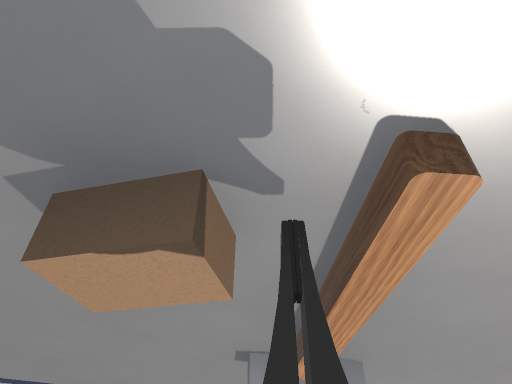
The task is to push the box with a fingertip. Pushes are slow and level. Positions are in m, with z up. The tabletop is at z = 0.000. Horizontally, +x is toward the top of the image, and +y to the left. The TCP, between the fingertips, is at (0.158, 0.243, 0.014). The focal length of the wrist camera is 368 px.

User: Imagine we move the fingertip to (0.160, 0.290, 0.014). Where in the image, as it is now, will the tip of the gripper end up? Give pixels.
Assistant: (159, 221)

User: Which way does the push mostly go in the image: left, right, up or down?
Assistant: left

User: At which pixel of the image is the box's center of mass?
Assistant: (143, 247)

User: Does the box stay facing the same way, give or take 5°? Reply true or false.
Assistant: false

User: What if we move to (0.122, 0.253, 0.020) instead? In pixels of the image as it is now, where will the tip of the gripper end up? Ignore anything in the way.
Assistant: (262, 286)

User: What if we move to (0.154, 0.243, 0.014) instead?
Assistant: (291, 231)

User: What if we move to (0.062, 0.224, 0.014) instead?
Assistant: (311, 324)

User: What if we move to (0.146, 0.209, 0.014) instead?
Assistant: (378, 245)
